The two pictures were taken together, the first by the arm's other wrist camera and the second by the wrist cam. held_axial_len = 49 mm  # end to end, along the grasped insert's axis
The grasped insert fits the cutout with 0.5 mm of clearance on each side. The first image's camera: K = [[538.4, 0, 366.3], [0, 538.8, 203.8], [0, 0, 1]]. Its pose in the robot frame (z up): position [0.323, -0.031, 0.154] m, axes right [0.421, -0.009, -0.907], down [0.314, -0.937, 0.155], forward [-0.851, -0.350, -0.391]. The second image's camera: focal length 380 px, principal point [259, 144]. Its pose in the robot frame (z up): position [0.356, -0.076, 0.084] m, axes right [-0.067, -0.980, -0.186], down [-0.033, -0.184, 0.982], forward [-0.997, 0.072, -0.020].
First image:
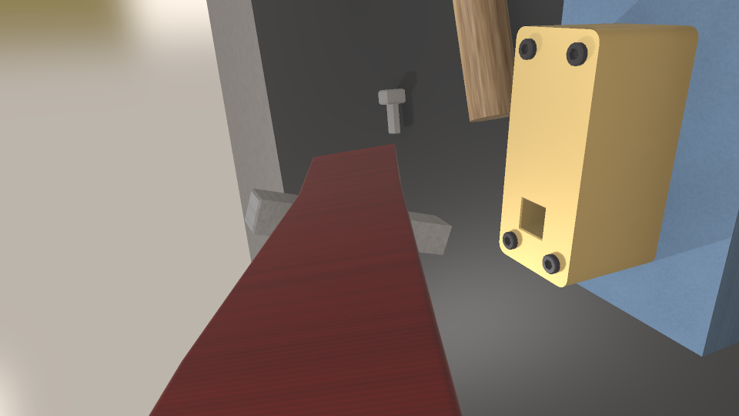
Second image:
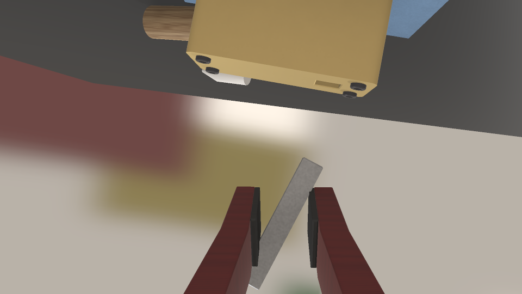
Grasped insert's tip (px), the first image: [440, 235]
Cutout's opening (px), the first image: [531, 218]
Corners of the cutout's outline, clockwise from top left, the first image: [522, 198], [544, 208], [541, 239], [519, 227]
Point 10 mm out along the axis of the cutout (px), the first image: [502, 224]
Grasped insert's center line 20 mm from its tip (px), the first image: [372, 226]
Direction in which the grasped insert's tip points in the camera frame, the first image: [0.87, 0.13, 0.47]
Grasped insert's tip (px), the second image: [313, 161]
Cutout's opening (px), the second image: [327, 85]
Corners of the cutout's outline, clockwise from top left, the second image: [316, 80], [341, 84], [338, 89], [314, 85]
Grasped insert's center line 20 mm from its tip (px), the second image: [287, 210]
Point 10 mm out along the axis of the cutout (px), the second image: [322, 112]
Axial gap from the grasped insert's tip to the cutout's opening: 28 mm
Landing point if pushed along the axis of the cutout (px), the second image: [327, 85]
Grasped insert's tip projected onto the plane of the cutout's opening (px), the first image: [528, 216]
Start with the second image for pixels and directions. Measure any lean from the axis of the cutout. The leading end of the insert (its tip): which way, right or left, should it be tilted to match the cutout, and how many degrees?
Left, 17.1°
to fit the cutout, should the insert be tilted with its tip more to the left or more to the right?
left
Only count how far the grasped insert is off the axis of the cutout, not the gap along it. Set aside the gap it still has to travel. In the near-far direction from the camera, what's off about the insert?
It's too far from the camera.
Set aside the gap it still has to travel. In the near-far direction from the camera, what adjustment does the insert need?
Move it nearer the camera.
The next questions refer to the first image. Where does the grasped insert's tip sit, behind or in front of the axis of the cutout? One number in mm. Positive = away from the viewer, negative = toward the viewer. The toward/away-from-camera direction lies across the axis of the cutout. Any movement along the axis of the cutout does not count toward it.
1
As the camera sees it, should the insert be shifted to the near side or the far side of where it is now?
the near side
